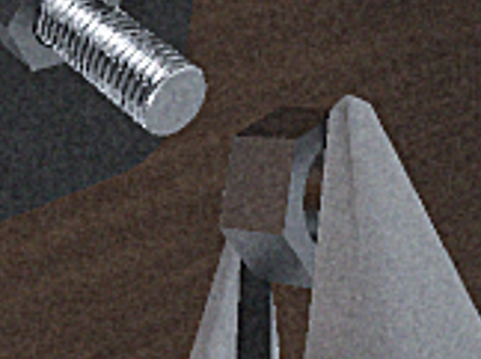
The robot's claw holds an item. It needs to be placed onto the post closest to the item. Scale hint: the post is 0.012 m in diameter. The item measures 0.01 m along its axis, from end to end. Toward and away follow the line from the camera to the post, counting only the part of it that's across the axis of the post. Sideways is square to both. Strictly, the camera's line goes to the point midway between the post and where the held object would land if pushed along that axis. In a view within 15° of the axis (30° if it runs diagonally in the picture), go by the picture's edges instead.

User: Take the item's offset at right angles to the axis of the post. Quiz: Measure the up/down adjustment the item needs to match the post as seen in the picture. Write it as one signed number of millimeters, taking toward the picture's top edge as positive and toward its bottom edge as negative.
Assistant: +1.6 mm
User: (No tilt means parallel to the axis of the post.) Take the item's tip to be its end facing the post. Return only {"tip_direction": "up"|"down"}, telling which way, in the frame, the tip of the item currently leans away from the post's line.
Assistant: {"tip_direction": "down"}
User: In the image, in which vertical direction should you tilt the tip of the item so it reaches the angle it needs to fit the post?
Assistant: Up
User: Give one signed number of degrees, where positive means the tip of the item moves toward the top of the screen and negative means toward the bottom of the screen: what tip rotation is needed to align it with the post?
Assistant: 26
